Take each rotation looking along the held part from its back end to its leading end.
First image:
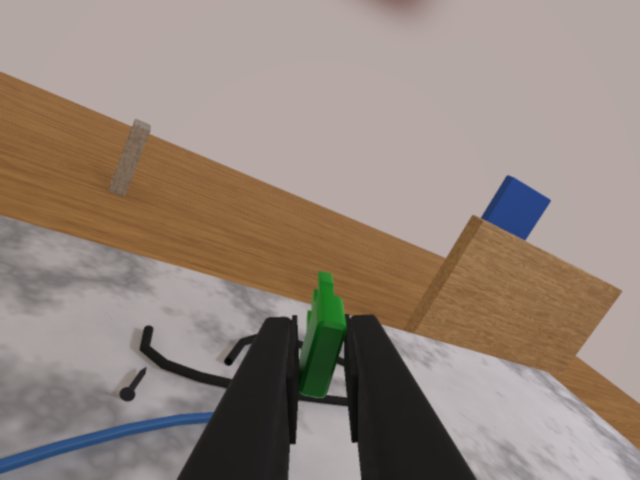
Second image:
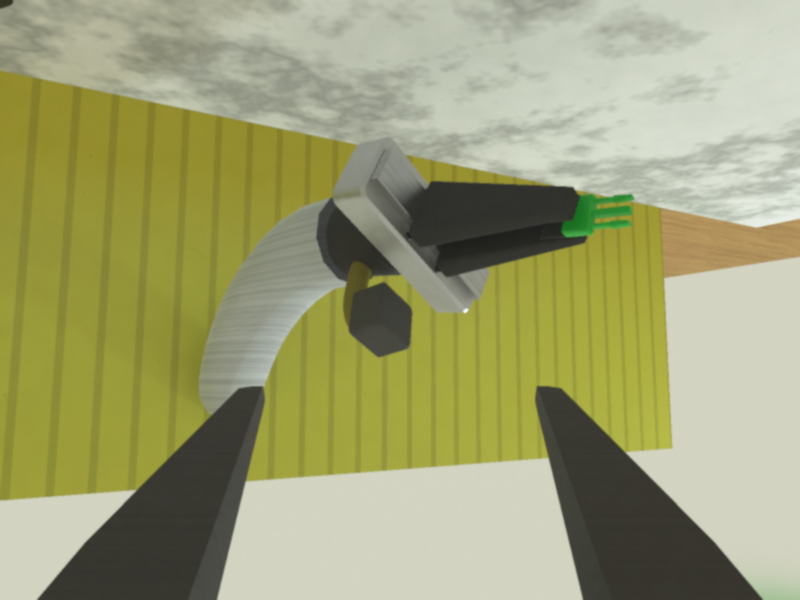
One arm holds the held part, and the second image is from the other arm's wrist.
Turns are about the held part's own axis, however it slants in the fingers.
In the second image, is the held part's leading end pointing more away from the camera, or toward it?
Toward
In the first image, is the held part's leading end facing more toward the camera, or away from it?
Away
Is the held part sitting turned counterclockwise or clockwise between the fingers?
Clockwise
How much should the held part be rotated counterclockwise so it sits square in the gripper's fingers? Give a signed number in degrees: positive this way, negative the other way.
16
